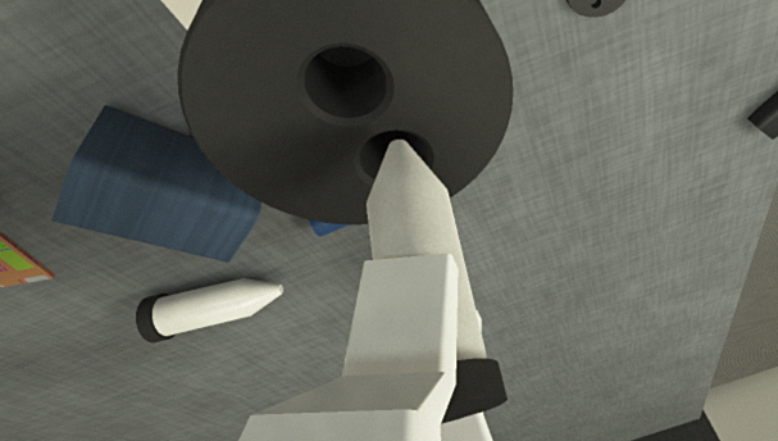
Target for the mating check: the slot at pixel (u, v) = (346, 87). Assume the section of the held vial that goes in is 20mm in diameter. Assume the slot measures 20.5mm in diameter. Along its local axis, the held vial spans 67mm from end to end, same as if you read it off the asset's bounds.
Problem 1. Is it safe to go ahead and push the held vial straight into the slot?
No. Swing the held vial's tail end 11° to the near side, pivoting on its tip. Move the held vial 11.5 mm left and 12.6 mm to the near side. Then guide it straight in.
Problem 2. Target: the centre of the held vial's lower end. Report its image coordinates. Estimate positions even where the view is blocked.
(398, 145)
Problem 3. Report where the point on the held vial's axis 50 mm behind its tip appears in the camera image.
(430, 329)
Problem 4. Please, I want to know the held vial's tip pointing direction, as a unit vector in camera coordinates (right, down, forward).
[-0.22, -0.83, 0.52]
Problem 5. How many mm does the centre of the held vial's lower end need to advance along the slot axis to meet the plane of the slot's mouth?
9.0 mm
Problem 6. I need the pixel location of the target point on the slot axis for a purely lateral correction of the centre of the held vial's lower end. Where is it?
(347, 108)
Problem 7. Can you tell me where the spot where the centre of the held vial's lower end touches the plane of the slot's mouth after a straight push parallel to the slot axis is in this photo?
(395, 125)
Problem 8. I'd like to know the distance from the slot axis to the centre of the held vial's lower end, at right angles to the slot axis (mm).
17.1 mm
